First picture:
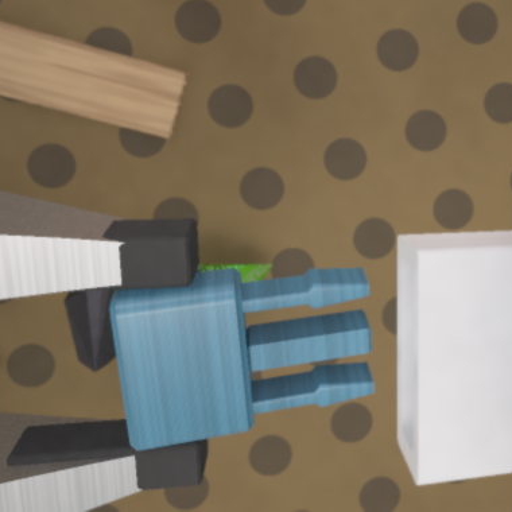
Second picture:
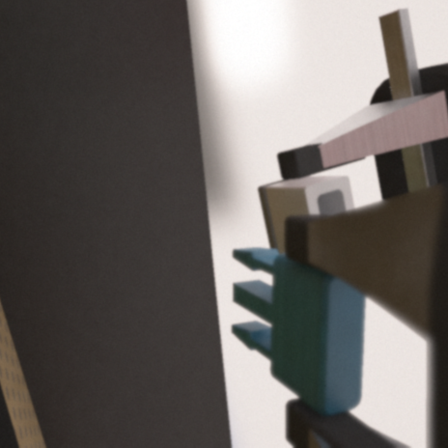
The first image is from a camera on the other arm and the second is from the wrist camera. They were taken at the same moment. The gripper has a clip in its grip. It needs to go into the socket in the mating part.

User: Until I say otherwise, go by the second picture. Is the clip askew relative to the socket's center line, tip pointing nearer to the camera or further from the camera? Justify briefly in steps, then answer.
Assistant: Tip at [245, 289]
30 mm back along its center line: [310, 325]
If it were straight, that would be at [308, 315]
The difference has a component of 4.8 px further from the camera
At about 3.88 px/mm, that's 4.8 / 3.88 = 1.2 mm
Its tail end leans asin(1.2 / 30) = 2° that way, so its tip points nearer to the camera
=> nearer

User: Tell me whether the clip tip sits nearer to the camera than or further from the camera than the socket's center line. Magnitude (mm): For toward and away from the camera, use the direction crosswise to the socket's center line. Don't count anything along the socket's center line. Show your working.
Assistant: The second picture: tip at [245, 289], socket at [337, 236]
The first picture: tip at [368, 330], socket at [407, 353]
Let g be the gap along the axis, d the offset away from the second picture's camera, and s the offset downward in the second picture
s ≈ 20.5 mm
In the second picture it looks -21.7 mm out along the axis: 0.6 g + 0.8 d - 0.09 s = -21.7
In the first picture it looks 7.0 mm out along the axis: 0.98 g - 0.12 d + 0.13 s = 7.0
Solving: g = 1.3 mm, d = -25.8 mm
=> nearer, 25.8 mm

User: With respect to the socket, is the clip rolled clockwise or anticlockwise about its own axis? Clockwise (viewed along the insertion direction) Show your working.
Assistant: Across its tip, its midline runs from [244, 331] to [245, 247]
Matched to the socket, that would run from [252, 329] to [237, 249]
So it's rolled about 13° clockwise
=> clockwise

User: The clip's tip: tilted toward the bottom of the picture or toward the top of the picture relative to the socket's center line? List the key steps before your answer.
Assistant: Tip at [245, 289]
30 mm back along its center line: [310, 325]
If it were straight, that would be at [308, 315]
The difference has a component of 9.2 px toward the bottom of the picture
At about 4.78 px/mm, that's 9.2 / 4.78 = 1.9 mm
Its tail end leans asin(1.9 / 30) = 4° that way, so its tip points toward the top of the picture
=> up
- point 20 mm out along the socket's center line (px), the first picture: [264, 365]
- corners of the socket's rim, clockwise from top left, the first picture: [401, 258], [413, 269], [413, 455], [401, 429]
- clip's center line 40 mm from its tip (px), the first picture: [135, 365]
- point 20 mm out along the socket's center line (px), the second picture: [384, 243]
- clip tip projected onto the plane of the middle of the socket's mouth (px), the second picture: [243, 289]
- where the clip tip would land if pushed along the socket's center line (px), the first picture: [373, 329]

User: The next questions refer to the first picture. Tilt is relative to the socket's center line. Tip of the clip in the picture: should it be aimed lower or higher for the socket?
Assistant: lower

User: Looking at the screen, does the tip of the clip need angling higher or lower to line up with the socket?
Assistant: Lower
